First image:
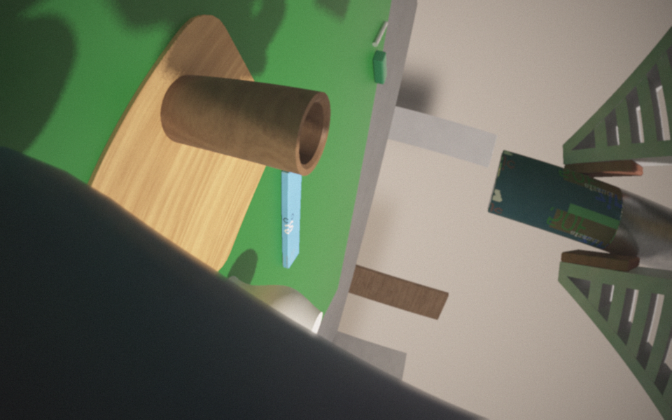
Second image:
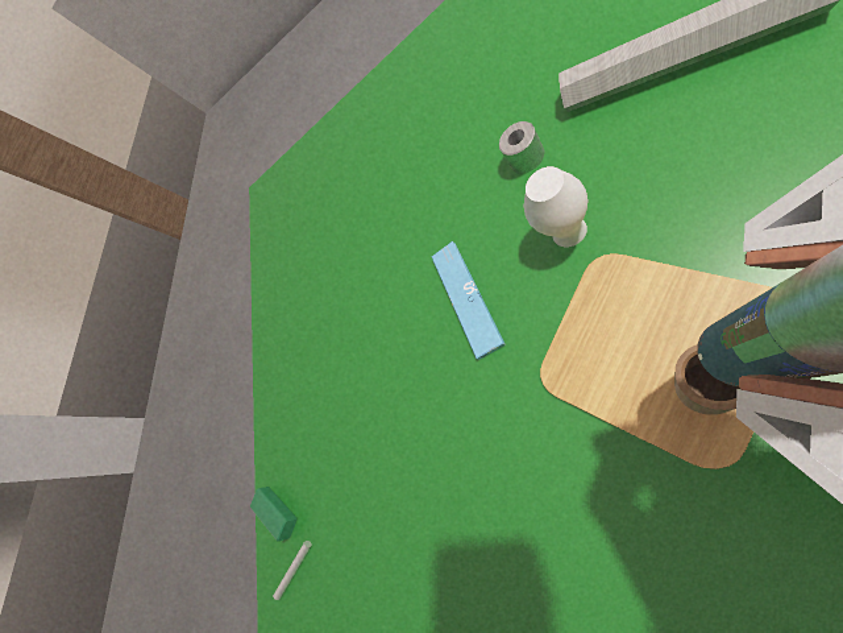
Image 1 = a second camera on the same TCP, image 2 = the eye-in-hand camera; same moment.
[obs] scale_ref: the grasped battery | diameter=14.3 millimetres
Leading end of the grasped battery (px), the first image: (494, 180)
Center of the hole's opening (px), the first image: (314, 134)
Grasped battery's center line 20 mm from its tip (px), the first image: (576, 206)
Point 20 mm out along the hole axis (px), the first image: (398, 154)
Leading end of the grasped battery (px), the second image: (738, 352)
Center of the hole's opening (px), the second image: (716, 374)
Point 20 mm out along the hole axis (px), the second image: (723, 365)
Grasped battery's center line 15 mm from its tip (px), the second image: (777, 338)
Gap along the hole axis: 43 mm
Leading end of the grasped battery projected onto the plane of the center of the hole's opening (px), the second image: (718, 376)
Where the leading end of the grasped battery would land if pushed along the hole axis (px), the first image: (314, 131)

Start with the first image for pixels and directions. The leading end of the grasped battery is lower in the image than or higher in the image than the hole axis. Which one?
Higher

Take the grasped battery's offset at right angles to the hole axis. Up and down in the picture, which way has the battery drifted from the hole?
Up

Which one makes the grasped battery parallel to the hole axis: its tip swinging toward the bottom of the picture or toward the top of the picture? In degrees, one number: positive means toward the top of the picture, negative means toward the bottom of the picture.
1.5

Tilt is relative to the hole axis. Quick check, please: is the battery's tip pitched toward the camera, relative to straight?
No

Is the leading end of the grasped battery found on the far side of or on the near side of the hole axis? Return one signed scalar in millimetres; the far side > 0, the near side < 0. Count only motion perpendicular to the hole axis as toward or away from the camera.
0

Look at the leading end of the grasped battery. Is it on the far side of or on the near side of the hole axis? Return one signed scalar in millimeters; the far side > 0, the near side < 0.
0

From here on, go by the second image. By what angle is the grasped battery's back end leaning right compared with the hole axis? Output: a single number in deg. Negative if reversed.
13.1
